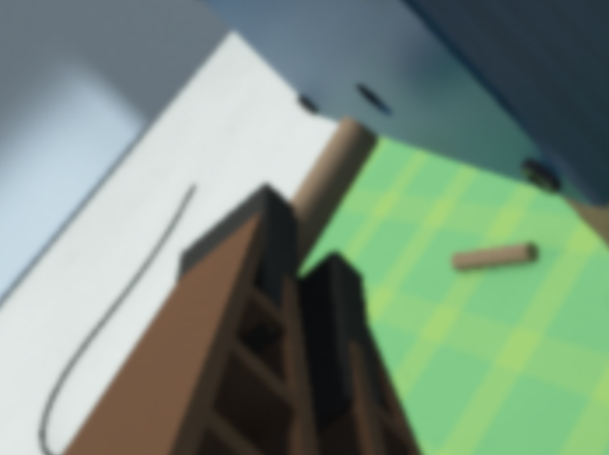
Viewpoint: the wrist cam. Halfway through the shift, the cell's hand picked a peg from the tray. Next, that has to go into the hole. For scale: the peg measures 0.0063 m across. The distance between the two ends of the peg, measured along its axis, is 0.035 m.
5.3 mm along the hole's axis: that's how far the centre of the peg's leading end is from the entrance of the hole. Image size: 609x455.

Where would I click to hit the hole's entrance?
[374, 100]
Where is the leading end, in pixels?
[361, 129]
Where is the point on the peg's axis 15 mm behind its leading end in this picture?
[305, 219]
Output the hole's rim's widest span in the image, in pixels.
49 px
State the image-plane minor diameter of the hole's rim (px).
10 px
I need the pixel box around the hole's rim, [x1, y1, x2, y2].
[356, 83, 392, 116]
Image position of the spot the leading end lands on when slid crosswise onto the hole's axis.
[351, 126]
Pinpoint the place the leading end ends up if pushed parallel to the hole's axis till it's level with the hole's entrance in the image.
[385, 102]
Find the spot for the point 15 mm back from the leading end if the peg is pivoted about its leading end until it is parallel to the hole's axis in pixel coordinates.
[292, 210]
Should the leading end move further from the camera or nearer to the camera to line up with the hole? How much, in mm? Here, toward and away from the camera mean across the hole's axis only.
Can't tell exactly from this view: probably between 1.0 mm nearer and 11.0 mm further. I'd look again from closer, or from another side.
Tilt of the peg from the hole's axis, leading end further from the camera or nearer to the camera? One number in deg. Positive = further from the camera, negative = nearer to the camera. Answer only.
4
